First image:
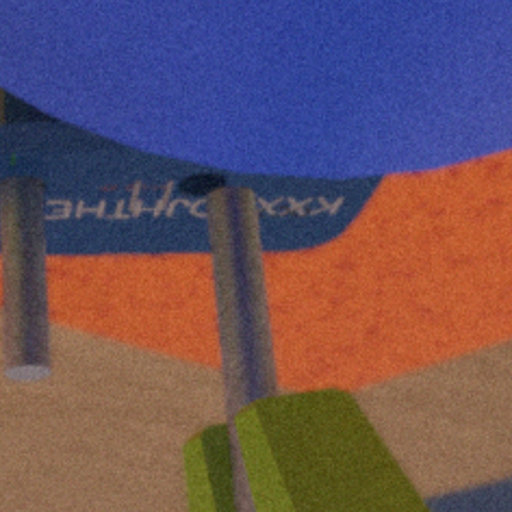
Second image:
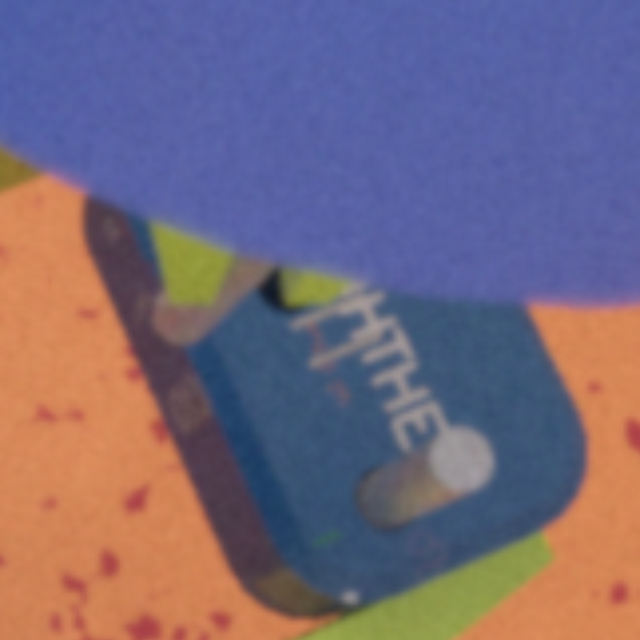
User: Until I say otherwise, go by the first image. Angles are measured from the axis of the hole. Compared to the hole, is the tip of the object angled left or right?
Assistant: Right.

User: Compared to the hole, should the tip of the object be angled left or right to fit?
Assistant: Left.

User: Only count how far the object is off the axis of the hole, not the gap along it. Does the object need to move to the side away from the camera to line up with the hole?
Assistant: Yes

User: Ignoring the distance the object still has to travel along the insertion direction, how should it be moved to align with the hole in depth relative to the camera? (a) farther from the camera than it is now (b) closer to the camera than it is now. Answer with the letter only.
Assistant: a

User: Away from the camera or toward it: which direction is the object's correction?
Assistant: Away from the camera.

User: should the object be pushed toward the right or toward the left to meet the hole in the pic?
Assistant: toward the left

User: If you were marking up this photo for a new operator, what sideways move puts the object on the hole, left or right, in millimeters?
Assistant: Left, 2 mm
